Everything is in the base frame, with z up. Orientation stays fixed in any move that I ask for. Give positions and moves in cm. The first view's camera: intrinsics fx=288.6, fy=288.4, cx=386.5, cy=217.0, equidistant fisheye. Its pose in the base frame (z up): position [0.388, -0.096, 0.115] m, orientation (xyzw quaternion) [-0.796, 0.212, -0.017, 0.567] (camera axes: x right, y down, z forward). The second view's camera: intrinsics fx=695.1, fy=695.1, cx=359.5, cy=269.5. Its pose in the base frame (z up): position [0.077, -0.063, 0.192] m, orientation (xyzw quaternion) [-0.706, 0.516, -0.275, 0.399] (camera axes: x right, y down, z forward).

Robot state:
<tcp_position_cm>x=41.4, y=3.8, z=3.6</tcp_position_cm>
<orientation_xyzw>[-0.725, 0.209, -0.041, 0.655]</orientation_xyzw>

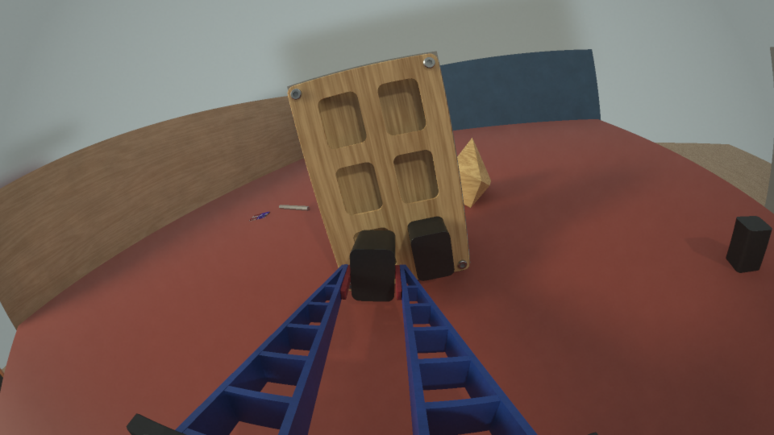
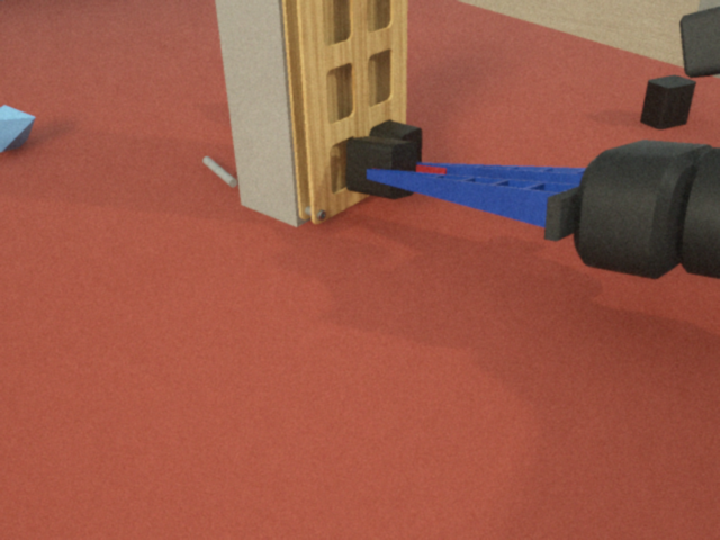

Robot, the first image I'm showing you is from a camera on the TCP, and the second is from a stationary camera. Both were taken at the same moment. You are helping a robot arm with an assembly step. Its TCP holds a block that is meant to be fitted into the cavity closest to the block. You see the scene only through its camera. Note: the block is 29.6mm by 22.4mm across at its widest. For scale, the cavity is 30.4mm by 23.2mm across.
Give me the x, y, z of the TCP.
x=41.4, y=3.8, z=3.6

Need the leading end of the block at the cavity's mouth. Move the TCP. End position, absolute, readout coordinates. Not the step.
x=41.6, y=4.8, z=3.3

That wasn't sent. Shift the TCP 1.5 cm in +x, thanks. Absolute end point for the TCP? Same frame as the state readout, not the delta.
x=42.9, y=3.8, z=3.6
